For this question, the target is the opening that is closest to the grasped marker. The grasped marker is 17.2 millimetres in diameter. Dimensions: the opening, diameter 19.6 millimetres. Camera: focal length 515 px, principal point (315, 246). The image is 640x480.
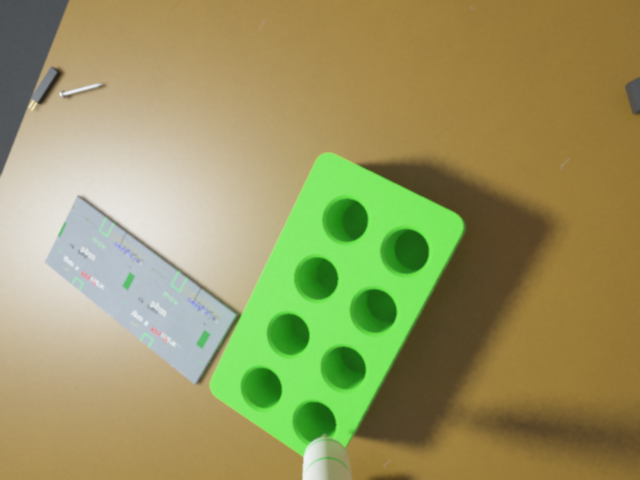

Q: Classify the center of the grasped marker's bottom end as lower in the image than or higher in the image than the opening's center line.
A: Lower

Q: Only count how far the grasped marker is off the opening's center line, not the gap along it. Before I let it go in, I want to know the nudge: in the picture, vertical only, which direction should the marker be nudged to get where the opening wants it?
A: Up

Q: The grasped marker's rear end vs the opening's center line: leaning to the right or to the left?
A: Right

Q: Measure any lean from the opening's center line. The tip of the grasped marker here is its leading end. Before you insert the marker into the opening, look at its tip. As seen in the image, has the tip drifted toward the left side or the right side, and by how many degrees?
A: The left side, 18 degrees
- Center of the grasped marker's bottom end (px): (325, 436)
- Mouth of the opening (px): (315, 423)
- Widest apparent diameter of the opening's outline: 44 px
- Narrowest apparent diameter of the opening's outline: 39 px
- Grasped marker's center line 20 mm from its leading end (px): (326, 454)
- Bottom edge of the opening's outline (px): (315, 444)
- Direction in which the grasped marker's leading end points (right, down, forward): [0.00, 0.00, 1.00]
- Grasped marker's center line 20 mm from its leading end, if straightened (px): (310, 455)
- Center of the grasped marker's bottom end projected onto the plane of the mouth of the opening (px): (330, 428)
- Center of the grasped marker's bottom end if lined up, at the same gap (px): (308, 430)
